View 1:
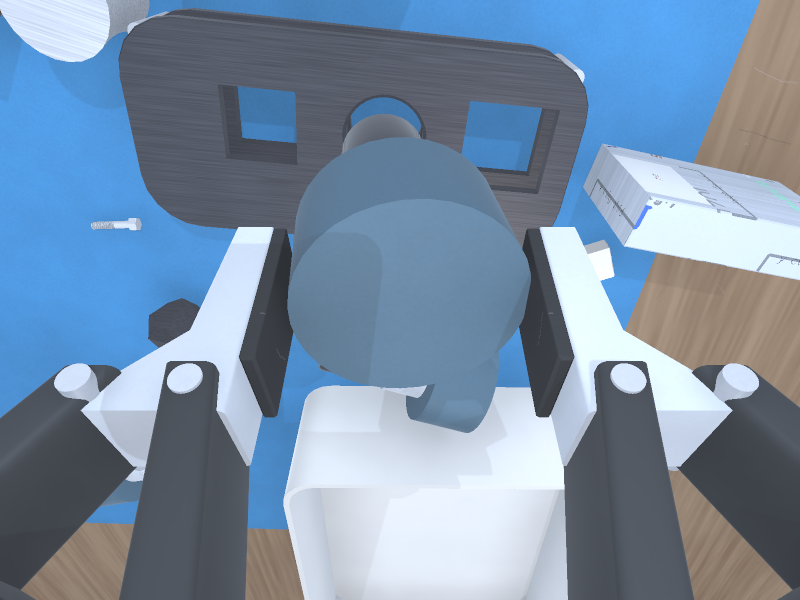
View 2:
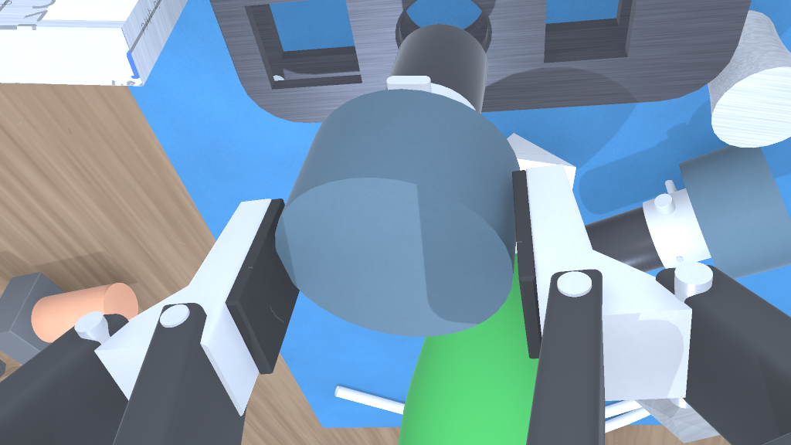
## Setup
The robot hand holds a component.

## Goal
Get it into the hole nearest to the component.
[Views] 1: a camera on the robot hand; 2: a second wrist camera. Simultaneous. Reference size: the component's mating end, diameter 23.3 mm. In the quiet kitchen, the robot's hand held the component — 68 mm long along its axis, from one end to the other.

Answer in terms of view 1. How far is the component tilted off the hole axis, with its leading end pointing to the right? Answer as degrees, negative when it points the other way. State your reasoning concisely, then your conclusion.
Leading end at (382, 153)
50 mm back along its center line: (401, 252)
If it were straight, that would be at (373, 240)
The difference has a component of 29.4 px to the right
At about 4.86 px/mm, that's 29.4 / 4.86 = 6.0 mm
Its tail end leans asin(6.0 / 50) = 7° that way, so its leading end points to the left
Final answer: -7
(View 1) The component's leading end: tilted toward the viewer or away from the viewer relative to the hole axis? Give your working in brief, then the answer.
Leading end at (382, 153)
50 mm back along its center line: (401, 252)
If it were straight, that would be at (373, 240)
The difference has a component of 9.7 px away from the viewer
At about 4.21 px/mm, that's 9.7 / 4.21 = 2.3 mm
Its tail end leans asin(2.3 / 50) = 3° that way, so its leading end points toward the viewer
Final answer: Toward
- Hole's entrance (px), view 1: (384, 138)
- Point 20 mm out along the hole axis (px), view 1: (381, 162)
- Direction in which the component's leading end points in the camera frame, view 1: [-0.11, -0.63, 0.77]
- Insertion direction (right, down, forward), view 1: [0.00, -0.58, 0.81]
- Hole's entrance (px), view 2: (443, 35)
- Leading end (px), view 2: (442, 63)
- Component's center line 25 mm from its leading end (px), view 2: (427, 124)
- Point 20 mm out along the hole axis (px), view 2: (442, 81)
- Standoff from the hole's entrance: 12.6 mm
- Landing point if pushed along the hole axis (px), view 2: (443, 35)
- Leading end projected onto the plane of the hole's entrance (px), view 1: (384, 138)
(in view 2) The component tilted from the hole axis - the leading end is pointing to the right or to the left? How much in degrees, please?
7° right
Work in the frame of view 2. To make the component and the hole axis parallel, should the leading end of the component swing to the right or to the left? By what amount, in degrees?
7° left
